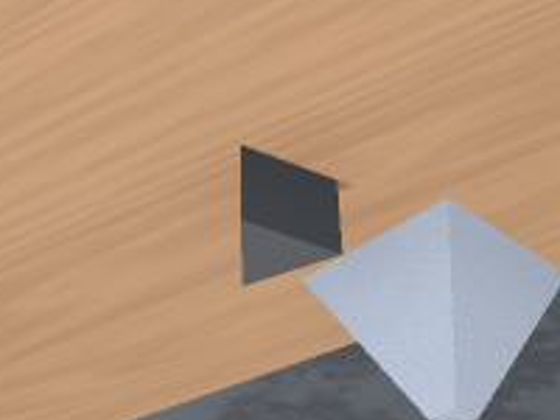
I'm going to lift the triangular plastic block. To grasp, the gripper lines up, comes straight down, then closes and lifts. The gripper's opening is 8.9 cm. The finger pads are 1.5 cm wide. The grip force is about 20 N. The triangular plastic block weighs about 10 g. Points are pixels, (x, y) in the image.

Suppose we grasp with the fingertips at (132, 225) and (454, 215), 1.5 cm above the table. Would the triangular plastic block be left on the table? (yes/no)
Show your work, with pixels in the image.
Way in: clear.
The fingers overlap it by 1.1 cm from their tips.
Width at the pads: 2.7 cm
Once gripped, the pads press on it head-on.
Weight: about 10 g
Center of mass: (274, 216), 0.3 cm horizontally from the middle of where it's gripped
The pads can hold that.
Answer: no
